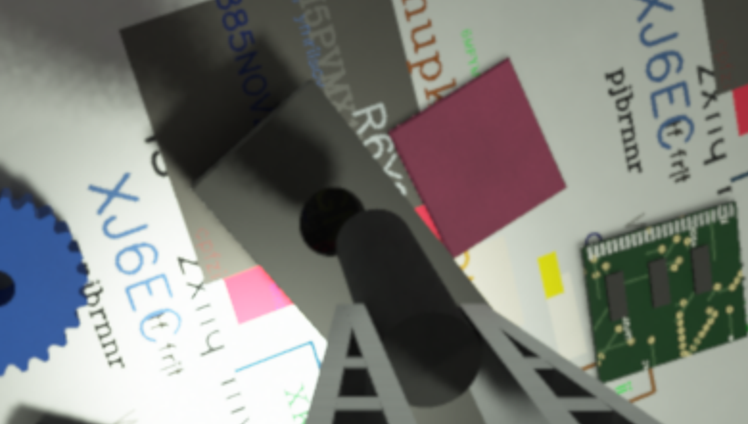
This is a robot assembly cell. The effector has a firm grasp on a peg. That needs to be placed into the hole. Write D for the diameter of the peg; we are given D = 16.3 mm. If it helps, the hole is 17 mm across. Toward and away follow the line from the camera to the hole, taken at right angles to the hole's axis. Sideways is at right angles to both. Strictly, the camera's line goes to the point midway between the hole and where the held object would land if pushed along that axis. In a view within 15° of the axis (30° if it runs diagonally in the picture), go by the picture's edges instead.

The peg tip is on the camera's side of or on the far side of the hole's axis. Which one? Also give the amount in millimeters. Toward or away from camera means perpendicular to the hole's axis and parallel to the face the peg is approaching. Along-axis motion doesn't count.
Far side, 0.4 mm

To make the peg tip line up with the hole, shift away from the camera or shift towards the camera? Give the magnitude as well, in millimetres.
Towards, 0.4 mm

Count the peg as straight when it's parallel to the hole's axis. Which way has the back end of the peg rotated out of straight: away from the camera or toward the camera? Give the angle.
Toward the camera, 8°

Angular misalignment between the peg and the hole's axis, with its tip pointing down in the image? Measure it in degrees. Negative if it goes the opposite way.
-12

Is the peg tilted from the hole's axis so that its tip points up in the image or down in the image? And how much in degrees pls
Up, 12 degrees

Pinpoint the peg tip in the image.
(374, 245)

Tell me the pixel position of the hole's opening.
(332, 222)

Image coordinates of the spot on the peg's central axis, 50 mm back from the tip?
(419, 340)

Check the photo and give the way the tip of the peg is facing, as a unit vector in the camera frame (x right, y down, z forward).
[0.01, -0.36, 0.93]

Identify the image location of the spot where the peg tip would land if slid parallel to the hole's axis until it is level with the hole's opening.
(333, 225)

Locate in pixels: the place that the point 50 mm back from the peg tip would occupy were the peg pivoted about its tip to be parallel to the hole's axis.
(486, 300)
